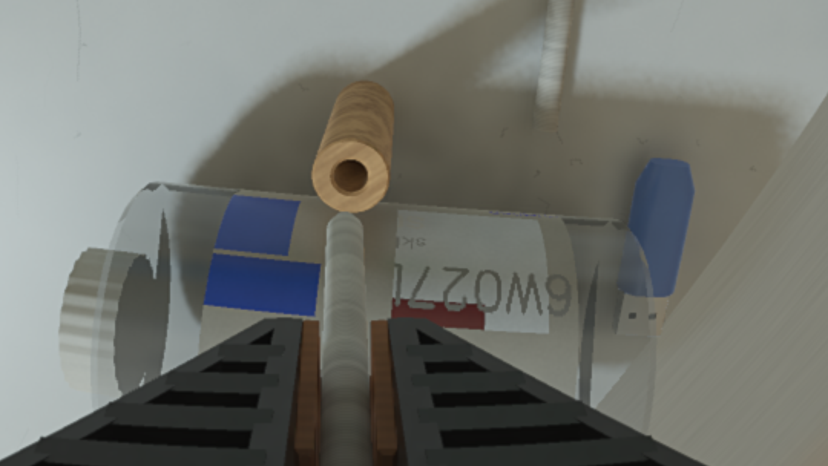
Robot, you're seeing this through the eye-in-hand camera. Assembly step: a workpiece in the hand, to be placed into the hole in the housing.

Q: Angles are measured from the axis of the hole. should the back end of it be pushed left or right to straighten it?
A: left

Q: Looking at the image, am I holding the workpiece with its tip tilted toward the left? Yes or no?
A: Yes

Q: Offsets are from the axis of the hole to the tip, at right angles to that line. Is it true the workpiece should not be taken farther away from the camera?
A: Yes

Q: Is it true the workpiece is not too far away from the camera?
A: No

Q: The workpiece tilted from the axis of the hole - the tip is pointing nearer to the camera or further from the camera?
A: Nearer

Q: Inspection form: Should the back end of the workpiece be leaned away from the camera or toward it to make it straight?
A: The back end should be leaned 6° toward the camera.
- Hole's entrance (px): (350, 176)
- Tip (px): (344, 219)
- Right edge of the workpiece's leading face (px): (354, 221)
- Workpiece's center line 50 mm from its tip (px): (345, 418)
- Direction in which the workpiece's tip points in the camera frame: [-0.04, -0.32, 0.95]
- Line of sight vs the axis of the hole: 19°
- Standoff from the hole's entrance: 10.6 mm
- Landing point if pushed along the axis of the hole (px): (349, 198)
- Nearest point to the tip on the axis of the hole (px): (346, 197)
